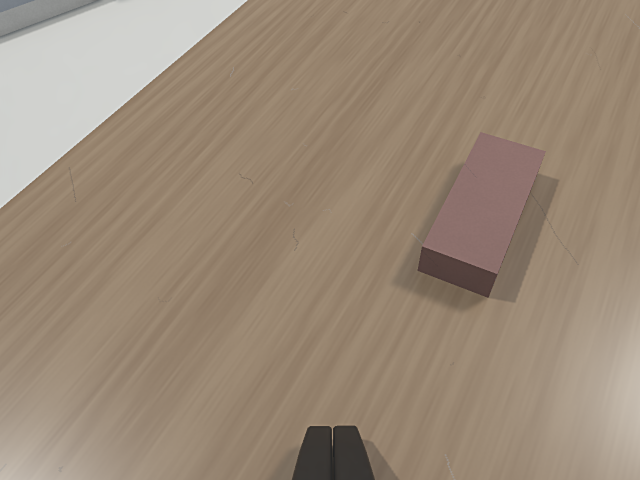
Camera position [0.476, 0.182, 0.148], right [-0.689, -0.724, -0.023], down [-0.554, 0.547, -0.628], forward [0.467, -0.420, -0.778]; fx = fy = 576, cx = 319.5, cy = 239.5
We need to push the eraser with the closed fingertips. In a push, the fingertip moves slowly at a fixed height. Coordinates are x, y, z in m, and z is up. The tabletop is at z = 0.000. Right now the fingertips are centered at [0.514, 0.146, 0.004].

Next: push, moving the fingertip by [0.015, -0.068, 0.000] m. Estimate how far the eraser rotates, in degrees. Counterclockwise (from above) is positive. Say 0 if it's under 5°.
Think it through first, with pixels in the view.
The push goes from [332, 437] to [455, 253].
In the view, it goes mostly up.
The center of mass is at [484, 208]. Projected to the push's height, it's at [482, 213].
The push's line passes through the center of mass.
Pushing up, through the center of mass, slides it with almost no turn.
Answer: 0
